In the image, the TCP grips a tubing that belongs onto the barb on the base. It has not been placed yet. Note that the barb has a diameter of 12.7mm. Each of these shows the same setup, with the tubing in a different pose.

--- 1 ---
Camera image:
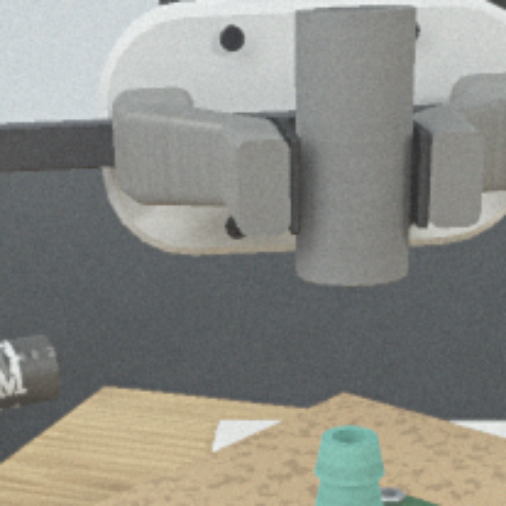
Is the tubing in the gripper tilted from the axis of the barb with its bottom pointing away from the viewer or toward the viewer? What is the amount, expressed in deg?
0°

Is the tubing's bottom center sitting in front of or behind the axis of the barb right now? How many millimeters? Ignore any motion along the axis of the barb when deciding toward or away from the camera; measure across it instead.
0.0 mm
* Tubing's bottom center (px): [352, 272]
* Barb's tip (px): [349, 436]
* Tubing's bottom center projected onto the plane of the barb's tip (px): [349, 436]
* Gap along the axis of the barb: 29.9 mm

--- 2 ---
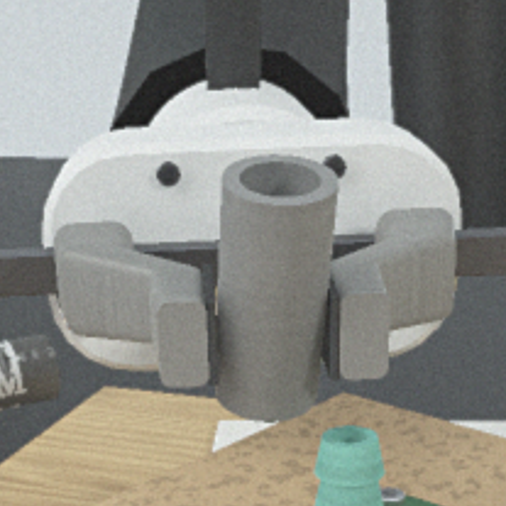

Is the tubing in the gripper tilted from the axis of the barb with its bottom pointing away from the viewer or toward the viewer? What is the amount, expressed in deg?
Away, 14°

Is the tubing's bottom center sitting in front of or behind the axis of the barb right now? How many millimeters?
Behind, 4.4 mm
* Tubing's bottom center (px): [265, 392]
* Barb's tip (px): [349, 436]
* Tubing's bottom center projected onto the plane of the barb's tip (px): [266, 427]
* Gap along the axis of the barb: 6.8 mm

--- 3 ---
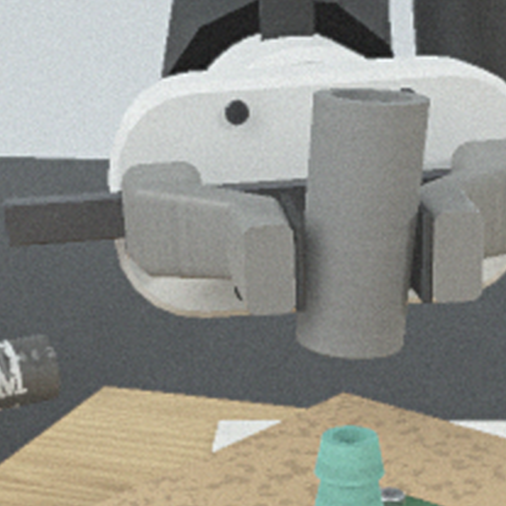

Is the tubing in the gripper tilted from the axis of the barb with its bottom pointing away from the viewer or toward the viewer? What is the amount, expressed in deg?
Away, 1°

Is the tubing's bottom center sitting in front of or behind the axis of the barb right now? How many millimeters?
Behind, 3.1 mm
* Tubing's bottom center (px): [348, 341]
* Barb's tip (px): [349, 436]
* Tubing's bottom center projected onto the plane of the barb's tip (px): [347, 429]
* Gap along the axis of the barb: 16.7 mm

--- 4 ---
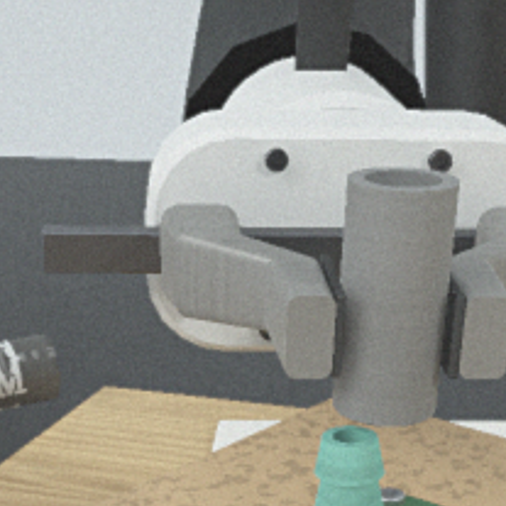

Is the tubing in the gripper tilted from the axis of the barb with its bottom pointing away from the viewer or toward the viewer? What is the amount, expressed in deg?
Away, 2°

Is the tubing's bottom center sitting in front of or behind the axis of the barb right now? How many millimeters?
Behind, 7.3 mm
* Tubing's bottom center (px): [383, 406]
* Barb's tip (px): [349, 436]
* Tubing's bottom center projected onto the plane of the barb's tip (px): [382, 421]
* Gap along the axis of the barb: 2.8 mm

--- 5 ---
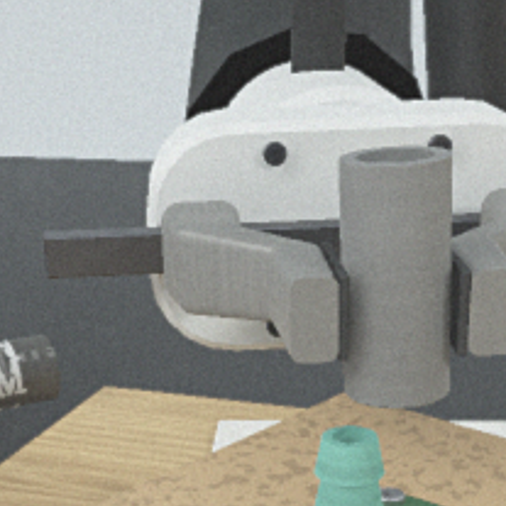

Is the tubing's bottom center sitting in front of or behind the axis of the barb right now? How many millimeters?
Behind, 5.9 mm
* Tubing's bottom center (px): [396, 390]
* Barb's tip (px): [349, 436]
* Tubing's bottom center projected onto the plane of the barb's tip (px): [395, 424]
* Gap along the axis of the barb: 6.7 mm

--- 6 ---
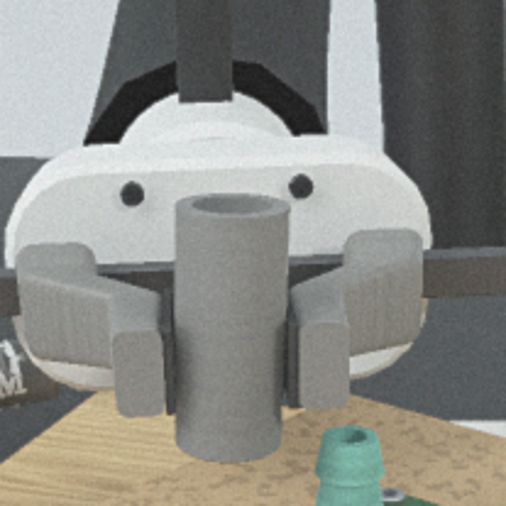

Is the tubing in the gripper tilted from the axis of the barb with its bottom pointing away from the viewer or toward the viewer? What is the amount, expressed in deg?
Away, 1°

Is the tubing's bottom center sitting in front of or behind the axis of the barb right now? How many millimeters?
In front, 5.3 mm
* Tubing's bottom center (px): [227, 441]
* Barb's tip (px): [349, 436]
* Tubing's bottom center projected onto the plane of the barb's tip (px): [228, 449]
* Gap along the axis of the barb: 1.5 mm

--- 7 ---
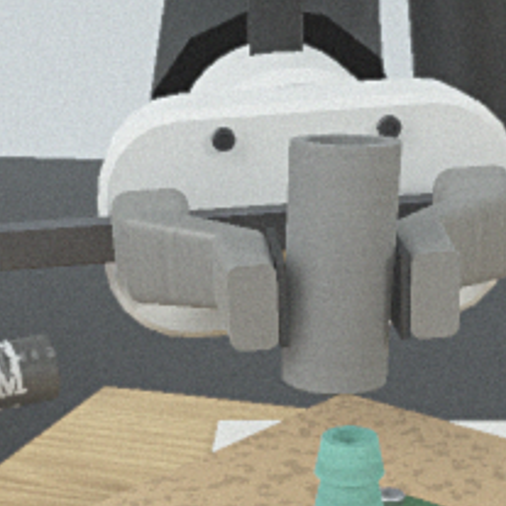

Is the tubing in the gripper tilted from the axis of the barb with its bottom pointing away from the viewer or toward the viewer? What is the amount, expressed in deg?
Toward, 2°

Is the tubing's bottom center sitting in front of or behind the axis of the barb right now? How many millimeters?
Behind, 4.3 mm
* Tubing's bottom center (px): [333, 378]
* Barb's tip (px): [349, 436]
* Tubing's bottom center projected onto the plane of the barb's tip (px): [333, 426]
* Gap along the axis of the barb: 9.3 mm

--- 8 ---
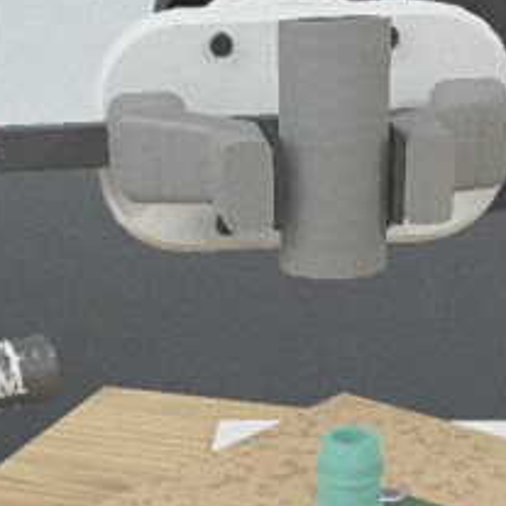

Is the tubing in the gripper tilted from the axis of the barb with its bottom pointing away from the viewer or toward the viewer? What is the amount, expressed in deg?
0°

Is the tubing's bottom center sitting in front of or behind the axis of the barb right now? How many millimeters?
Behind, 11.5 mm
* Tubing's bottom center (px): [332, 266]
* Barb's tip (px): [349, 436]
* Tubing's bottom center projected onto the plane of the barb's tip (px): [331, 412]
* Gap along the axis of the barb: 27.9 mm
